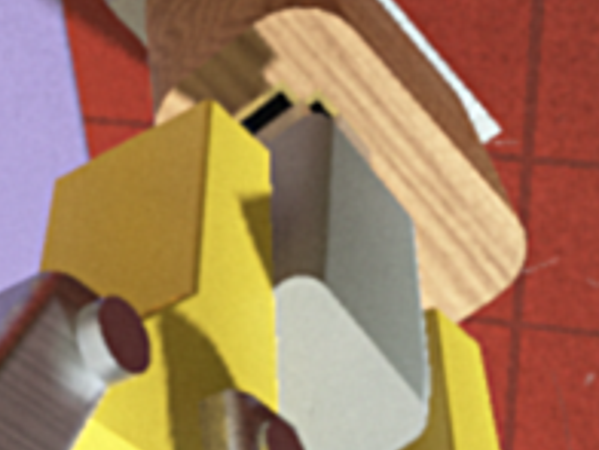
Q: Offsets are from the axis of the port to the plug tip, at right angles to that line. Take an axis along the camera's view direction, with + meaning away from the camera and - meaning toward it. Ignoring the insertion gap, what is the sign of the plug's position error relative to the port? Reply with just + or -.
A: -
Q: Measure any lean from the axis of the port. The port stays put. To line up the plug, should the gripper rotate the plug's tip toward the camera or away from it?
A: Rotate the tip 13° toward the camera.
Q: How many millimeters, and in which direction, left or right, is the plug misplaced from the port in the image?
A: 1.7 mm, right
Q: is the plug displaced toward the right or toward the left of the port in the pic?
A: toward the right
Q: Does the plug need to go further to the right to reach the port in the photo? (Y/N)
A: N
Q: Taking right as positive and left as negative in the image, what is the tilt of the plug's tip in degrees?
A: 6°
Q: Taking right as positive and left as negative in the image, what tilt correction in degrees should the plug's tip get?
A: -6°
